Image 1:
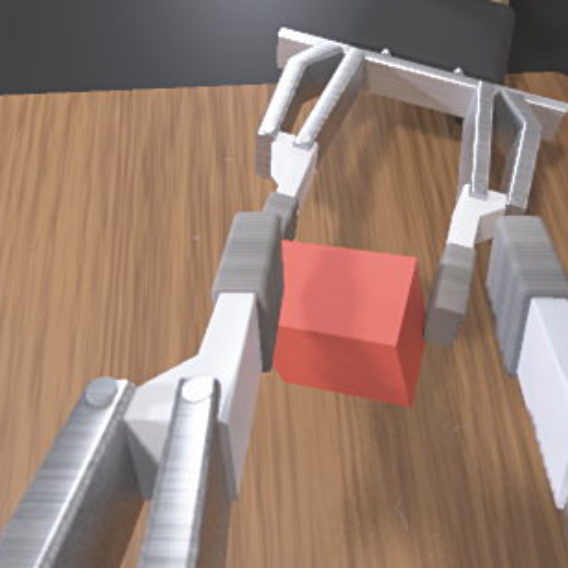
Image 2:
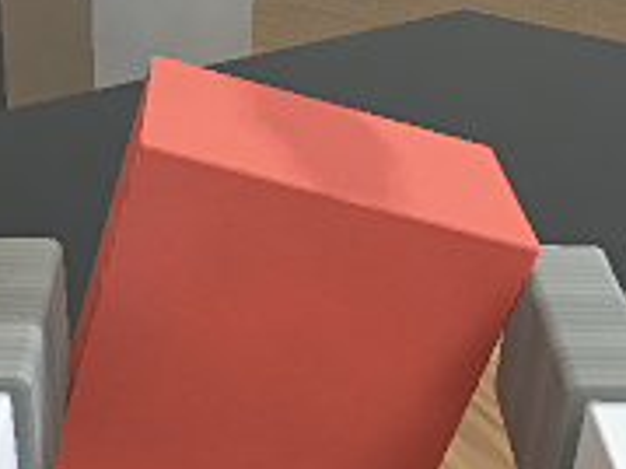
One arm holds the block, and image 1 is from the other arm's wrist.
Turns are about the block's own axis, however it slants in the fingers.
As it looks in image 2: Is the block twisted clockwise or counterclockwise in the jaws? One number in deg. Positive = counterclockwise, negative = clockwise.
-16
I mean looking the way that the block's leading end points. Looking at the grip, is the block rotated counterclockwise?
no
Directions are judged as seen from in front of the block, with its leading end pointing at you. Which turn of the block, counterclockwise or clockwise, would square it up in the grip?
clockwise
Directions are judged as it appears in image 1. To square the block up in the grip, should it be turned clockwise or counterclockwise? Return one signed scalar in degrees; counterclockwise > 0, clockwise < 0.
-16
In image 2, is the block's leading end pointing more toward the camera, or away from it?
away
